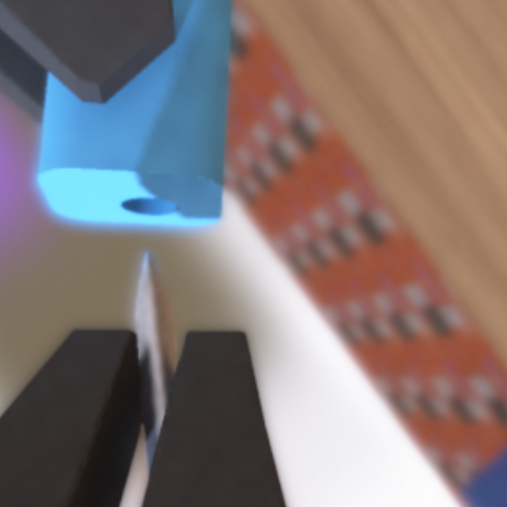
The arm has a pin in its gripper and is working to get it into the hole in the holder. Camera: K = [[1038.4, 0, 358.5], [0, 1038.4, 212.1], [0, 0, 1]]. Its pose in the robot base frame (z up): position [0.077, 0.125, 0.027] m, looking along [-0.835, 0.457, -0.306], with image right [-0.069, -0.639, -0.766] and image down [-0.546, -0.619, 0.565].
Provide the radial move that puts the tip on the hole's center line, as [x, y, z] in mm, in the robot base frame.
[-4.8, 2.0, 0.3]

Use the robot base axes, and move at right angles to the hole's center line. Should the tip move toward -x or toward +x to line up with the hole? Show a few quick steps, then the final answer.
Move to the right ≈ -0.1 mm, along [-0.27, -0.58, -0.77]
Move further from the camera ≈ 5.2 mm, along [-0.93, 0.38, 0.04]
x: -0.1 × -0.27 + 5.2 × -0.93 = -4.8 mm
=> -x

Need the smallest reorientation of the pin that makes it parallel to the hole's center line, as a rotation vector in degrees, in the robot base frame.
[-9, 2, -1]

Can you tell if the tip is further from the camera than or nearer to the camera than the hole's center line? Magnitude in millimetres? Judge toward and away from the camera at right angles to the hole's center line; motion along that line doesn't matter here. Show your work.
Tip at (147, 250), hole at (149, 206)
Gap along the axis ≈ 6.1 mm
Pushed straight in, it lands at (152, 191)
Its miss has a component of 15.8 px nearer to the camera
Scale that way ≈ 3.05 px/mm
Offset = 15.8 / 3.05 = 5.2 mm
=> 5.2 mm nearer

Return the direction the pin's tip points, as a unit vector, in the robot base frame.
[0.27, 0.82, -0.51]
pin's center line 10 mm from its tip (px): (156, 350)
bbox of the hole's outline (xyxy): [120, 197, 178, 215]
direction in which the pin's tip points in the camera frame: [-0.15, -0.94, 0.31]
